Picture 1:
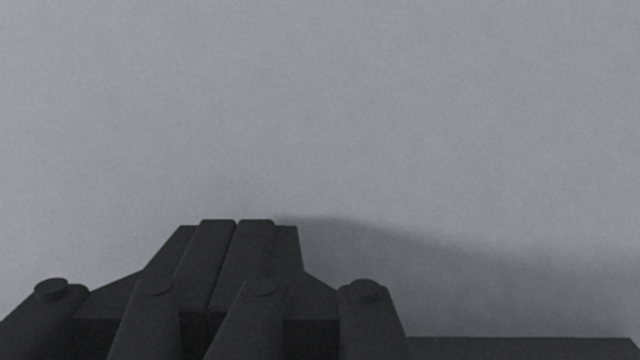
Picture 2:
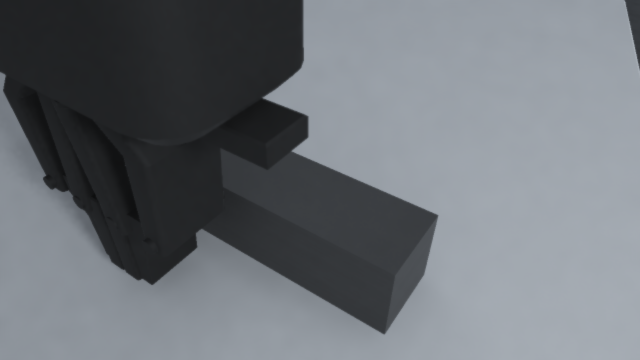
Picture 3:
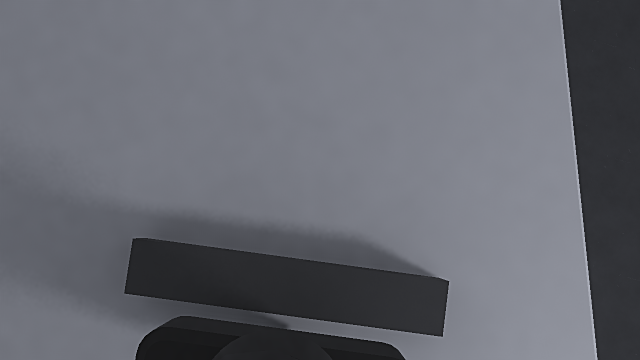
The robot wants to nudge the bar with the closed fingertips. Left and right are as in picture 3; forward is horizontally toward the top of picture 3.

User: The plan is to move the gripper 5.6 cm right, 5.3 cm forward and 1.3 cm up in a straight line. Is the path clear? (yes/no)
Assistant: no
